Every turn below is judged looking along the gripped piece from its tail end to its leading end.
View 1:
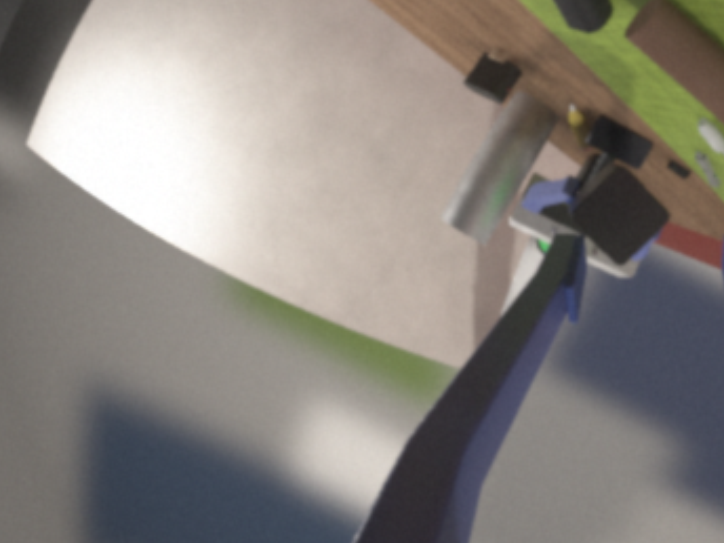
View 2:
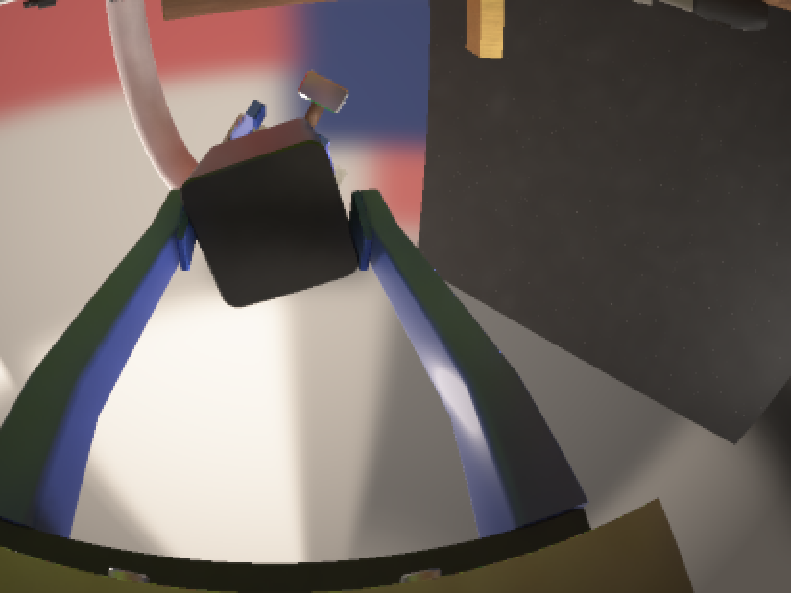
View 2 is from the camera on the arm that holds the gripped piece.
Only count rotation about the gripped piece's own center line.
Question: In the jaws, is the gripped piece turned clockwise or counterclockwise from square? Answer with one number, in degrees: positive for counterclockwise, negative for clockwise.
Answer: 18.6
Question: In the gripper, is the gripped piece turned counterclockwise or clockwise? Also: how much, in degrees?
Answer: Counterclockwise, 18.6°
